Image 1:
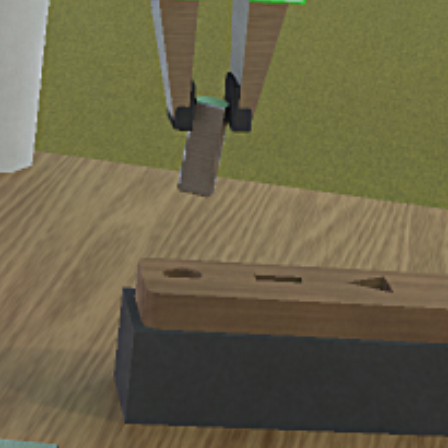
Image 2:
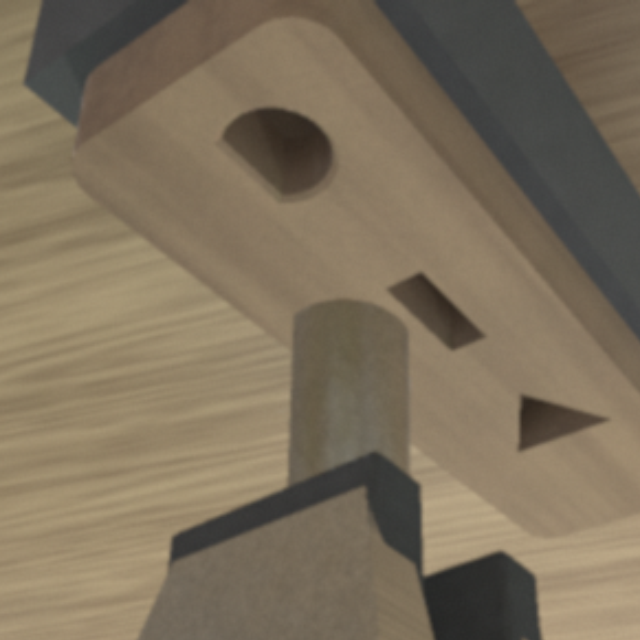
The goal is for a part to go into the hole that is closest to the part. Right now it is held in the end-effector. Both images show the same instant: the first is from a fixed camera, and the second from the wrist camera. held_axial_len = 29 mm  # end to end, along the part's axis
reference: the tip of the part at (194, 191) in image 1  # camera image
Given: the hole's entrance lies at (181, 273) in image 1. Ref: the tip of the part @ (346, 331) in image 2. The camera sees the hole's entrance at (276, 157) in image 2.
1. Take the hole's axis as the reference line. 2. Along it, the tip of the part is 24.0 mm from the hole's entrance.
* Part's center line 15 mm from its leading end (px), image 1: (203, 146)
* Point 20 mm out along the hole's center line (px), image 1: (188, 211)
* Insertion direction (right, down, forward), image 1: [-0.12, 0.97, 0.21]
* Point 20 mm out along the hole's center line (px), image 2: (267, 312)
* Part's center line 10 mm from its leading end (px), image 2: (345, 430)
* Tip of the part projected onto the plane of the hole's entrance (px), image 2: (349, 140)
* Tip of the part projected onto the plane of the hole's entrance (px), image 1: (186, 266)
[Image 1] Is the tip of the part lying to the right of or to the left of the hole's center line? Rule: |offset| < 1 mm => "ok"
Right
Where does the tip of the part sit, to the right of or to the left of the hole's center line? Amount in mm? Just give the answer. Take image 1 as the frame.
Right, 1.4 mm
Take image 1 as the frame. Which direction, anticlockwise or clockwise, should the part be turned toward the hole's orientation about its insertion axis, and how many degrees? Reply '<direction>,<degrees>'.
anticlockwise,18
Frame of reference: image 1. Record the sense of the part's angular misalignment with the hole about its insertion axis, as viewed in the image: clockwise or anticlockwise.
clockwise
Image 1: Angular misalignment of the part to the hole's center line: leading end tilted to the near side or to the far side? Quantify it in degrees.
Far side, 3°
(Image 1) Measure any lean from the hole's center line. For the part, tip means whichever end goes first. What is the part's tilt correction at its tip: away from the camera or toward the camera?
The tip needs 3° toward the camera.
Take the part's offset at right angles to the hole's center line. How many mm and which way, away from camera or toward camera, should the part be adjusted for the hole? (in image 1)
7.8 mm toward the camera.
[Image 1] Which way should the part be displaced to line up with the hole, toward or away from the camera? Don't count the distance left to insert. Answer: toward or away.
toward
